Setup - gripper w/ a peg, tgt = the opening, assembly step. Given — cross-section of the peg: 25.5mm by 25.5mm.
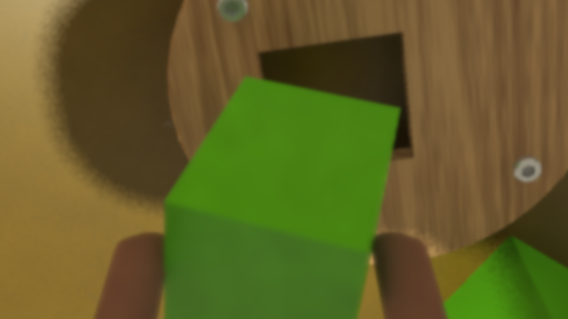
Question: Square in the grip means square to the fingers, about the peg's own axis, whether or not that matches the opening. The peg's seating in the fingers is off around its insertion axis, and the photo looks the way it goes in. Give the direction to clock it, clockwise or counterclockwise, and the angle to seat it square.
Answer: counterclockwise, 4°
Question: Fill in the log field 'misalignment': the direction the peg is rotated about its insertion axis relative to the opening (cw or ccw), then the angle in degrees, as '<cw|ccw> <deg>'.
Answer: cw 14
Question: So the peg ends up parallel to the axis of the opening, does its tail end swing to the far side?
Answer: no
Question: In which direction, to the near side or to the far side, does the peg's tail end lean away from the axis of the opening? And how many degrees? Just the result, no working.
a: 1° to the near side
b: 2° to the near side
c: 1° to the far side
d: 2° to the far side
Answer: d
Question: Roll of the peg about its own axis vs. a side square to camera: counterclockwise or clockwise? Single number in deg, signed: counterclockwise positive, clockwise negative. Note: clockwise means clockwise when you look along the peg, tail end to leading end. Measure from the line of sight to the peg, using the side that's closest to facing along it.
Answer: +11
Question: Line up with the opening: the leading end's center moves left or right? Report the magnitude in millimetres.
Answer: 5.5 mm right
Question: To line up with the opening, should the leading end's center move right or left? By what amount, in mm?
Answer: 5.5 mm right
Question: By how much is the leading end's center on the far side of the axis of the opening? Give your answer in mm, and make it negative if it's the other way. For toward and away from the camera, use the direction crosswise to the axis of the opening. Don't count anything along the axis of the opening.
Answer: +3.1
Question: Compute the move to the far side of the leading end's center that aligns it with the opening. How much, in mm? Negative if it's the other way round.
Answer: -3.1
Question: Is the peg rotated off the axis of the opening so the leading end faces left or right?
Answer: right
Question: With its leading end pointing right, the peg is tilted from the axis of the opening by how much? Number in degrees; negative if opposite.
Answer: +16
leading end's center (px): (312, 156)
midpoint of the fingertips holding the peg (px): (270, 244)
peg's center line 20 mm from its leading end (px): (282, 233)
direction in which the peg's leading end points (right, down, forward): [0.27, -0.44, 0.85]
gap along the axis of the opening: 10.7 mm
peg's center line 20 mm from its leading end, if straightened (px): (319, 229)
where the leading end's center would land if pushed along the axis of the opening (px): (310, 125)
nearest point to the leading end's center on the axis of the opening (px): (343, 136)
